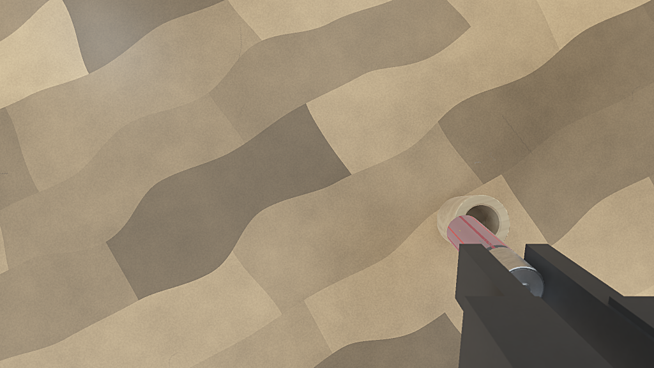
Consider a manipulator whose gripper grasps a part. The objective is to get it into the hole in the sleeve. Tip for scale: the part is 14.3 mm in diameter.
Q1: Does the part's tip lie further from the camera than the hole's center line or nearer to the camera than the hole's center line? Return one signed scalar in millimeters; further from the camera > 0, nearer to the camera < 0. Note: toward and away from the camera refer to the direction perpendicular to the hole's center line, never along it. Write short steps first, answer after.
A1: Leading end at (463, 231), hole at (482, 223)
Gap along the axis ≈ 3.6 mm
Pushed straight in, it lands at (460, 230)
Its miss has a component of 20.7 px nearer to the camera
Scale that way ≈ 2.34 px/mm
Offset = 20.7 / 2.34 = 8.8 mm
=> -8.8

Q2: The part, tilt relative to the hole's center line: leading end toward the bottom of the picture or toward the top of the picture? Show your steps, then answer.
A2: Leading end at (463, 231)
10 mm back along its center line: (472, 239)
If it were straight, that would be at (472, 232)
The difference has a component of 7.2 px toward the bottom of the picture
At about 2.56 px/mm, that's 7.2 / 2.56 = 2.8 mm
Its rear end leans asin(2.8 / 10) = 16° that way, so its leading end points toward the top of the picture
=> up

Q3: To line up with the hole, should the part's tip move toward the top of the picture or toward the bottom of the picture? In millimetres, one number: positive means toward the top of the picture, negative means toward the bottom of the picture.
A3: 4.4

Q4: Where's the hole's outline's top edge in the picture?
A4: (484, 205)

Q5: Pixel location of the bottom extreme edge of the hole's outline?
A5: (480, 241)

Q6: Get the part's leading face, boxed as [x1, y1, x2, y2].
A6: [446, 214, 480, 247]

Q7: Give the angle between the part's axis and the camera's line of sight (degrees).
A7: 27°

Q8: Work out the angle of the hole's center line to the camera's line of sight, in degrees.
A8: 22°
